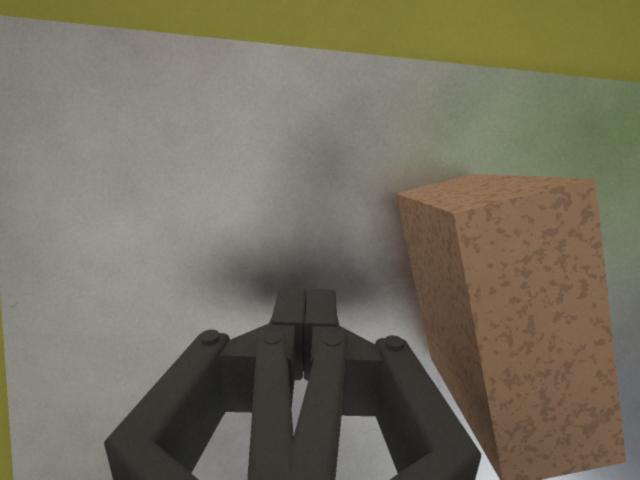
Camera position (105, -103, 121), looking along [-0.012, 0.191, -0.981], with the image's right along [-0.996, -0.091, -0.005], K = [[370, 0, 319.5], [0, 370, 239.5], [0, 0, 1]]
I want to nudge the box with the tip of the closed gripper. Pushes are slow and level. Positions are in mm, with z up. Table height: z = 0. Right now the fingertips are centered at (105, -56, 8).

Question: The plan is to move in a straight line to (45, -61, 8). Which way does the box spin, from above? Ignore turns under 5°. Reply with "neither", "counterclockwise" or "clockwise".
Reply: counterclockwise

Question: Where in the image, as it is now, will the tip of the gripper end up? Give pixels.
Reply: (492, 318)

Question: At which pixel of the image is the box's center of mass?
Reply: (485, 298)

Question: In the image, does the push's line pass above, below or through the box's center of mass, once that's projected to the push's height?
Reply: Below it
